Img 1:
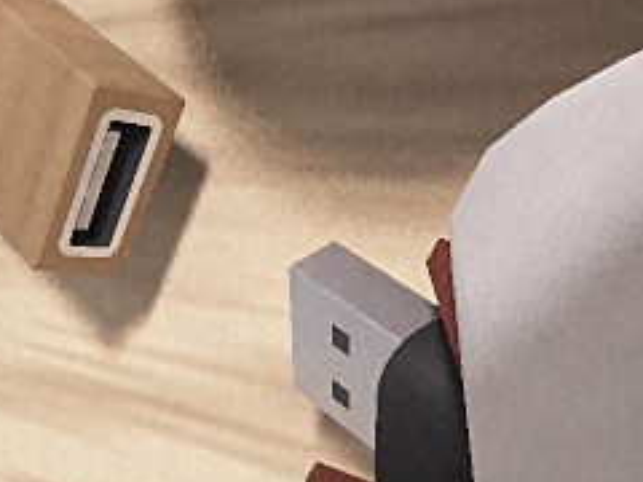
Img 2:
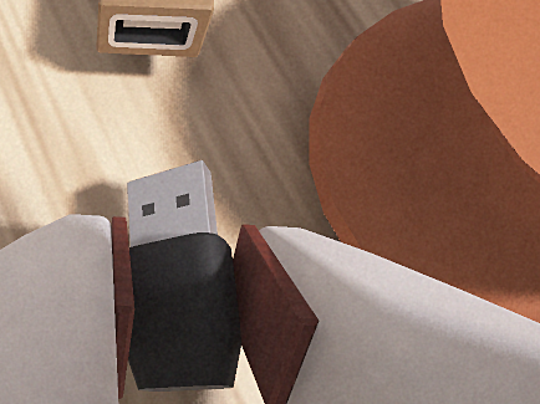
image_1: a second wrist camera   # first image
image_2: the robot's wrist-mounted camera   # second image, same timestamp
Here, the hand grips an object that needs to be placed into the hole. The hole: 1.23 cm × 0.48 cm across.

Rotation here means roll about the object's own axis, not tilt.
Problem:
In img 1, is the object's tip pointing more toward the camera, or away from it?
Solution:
Away
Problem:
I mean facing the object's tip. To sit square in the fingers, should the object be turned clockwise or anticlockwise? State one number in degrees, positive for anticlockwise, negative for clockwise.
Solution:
31
